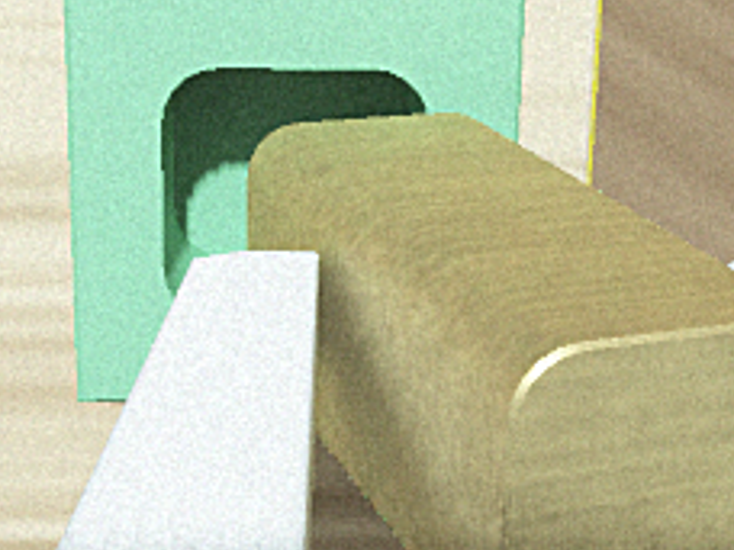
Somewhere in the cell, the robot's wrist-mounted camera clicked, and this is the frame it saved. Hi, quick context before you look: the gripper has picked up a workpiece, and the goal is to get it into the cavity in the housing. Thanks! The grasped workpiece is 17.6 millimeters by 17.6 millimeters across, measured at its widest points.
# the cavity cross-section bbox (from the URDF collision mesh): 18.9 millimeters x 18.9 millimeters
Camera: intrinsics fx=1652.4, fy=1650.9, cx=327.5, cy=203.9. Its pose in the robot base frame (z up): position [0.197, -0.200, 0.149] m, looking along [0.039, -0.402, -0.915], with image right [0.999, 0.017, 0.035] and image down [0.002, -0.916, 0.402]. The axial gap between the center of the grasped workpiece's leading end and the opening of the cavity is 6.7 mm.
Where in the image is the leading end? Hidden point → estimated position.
(370, 242)
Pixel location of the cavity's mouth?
(294, 197)
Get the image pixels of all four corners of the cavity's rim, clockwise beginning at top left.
(160, 67), (430, 69), (422, 321), (164, 321)
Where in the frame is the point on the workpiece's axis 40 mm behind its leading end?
(674, 506)
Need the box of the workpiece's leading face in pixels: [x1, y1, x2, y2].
[245, 108, 494, 377]
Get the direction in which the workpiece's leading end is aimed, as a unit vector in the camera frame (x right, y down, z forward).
[-0.33, -0.28, 0.90]
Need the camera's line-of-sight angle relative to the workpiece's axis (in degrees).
28 degrees
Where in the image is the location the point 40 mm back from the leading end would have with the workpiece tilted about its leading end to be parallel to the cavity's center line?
(424, 519)
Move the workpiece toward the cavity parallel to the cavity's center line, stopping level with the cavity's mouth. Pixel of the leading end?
(364, 213)
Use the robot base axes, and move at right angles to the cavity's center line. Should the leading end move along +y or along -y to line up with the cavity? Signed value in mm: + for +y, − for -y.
1.1
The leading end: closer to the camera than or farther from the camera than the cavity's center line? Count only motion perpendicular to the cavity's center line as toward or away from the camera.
Farther
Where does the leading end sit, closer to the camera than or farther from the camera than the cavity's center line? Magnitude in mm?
Farther, 1.8 mm
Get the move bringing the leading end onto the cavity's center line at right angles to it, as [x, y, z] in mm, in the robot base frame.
[-5.0, 1.1, -0.1]
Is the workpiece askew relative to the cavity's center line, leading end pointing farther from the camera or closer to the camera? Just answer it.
Closer
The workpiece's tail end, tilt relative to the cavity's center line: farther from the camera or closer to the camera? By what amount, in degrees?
Farther, 3 degrees
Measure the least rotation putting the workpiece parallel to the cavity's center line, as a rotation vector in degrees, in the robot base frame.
[0, -17, 2]
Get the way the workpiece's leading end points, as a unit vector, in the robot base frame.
[-0.29, -0.11, -0.95]
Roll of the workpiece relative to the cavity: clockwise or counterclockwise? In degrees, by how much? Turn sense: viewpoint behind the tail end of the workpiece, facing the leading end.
0 degrees
